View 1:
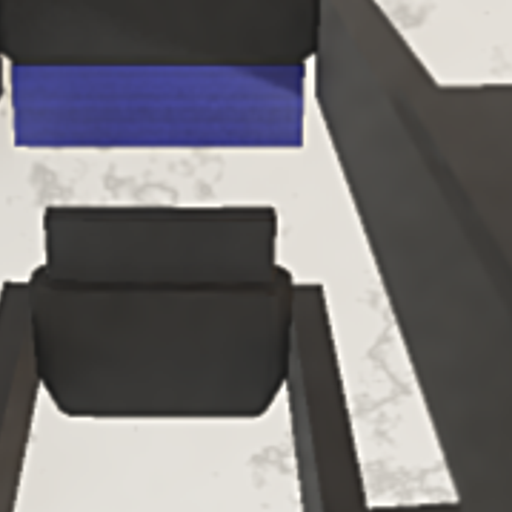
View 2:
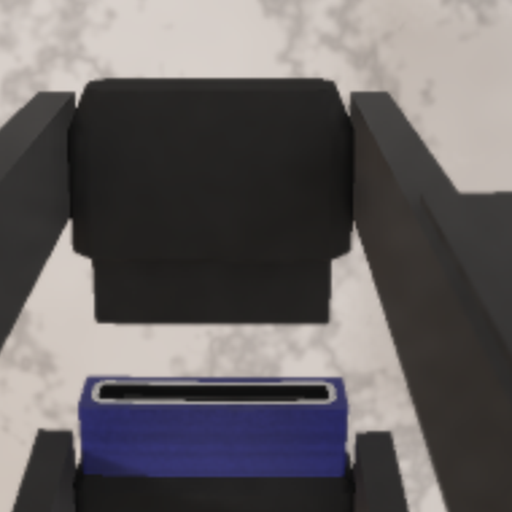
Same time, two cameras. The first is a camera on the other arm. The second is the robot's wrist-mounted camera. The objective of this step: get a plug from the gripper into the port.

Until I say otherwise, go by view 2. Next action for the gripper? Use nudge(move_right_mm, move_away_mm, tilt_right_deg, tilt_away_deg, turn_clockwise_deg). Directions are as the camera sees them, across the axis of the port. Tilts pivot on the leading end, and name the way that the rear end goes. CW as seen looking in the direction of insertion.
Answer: nudge(0.0, 0.2, 0, 0, 0)
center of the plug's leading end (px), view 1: (160, 212)
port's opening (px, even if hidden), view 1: (158, 133)
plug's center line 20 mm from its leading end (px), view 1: (161, 337)
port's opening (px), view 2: (213, 393)
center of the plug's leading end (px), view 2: (212, 319)
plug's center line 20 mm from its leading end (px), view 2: (210, 174)
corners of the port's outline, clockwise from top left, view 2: (101, 383), (327, 385), (329, 400), (97, 399)
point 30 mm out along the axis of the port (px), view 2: (211, 184)
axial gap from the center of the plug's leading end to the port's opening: 11.3 mm
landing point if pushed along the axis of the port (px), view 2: (213, 394)
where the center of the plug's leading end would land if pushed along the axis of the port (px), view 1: (159, 134)
